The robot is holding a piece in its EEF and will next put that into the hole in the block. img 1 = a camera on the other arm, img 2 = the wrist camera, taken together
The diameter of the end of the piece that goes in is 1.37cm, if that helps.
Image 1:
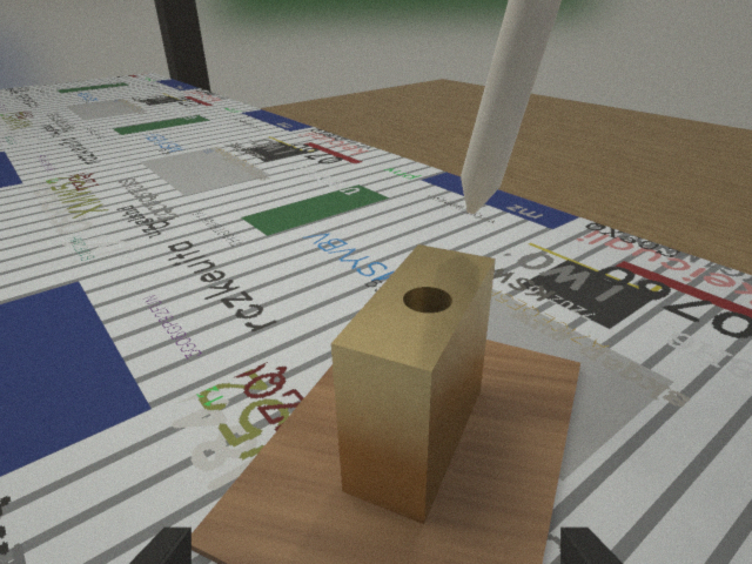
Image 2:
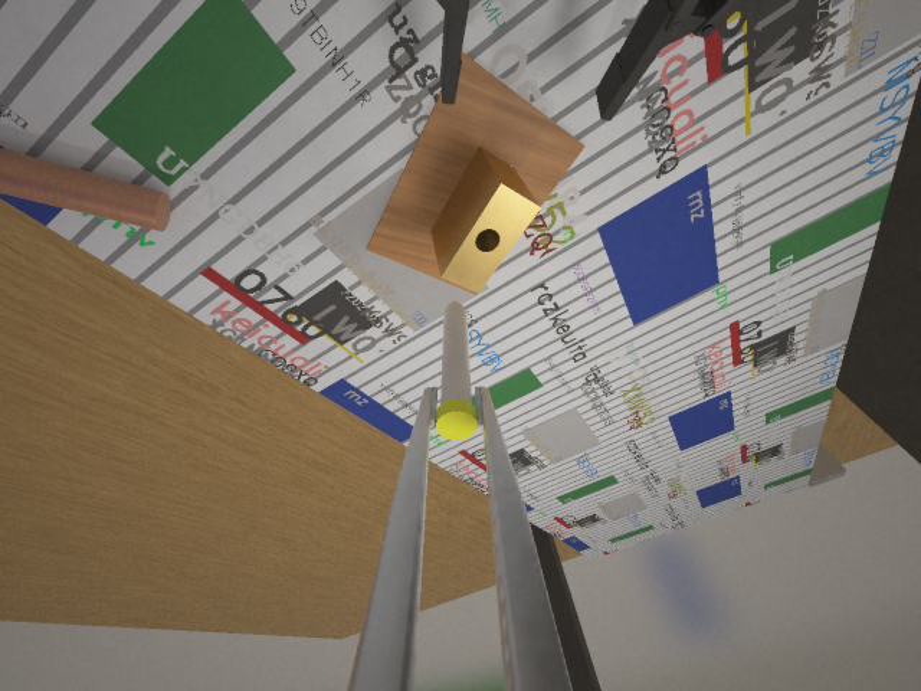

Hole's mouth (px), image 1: (427, 299)
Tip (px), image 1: (471, 211)
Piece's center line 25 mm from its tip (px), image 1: (491, 145)
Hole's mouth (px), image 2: (487, 240)
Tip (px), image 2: (455, 303)
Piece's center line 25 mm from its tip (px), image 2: (455, 324)
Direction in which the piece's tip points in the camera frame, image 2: [-0.03, -0.58, 0.82]
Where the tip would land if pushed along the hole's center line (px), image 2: (451, 289)
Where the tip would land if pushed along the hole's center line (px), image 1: (468, 246)
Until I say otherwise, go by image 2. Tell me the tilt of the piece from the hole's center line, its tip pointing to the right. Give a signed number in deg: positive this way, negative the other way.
+5
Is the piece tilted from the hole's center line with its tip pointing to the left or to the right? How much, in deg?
5° right
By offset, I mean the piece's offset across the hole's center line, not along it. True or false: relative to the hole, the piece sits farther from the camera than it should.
True
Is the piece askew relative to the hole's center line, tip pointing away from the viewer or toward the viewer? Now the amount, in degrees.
12° away
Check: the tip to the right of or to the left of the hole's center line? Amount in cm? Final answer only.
3.04 cm left
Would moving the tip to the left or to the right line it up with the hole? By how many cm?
3.04 cm right
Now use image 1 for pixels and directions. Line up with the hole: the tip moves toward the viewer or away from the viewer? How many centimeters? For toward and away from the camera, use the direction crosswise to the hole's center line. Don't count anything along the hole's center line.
3.81 cm toward
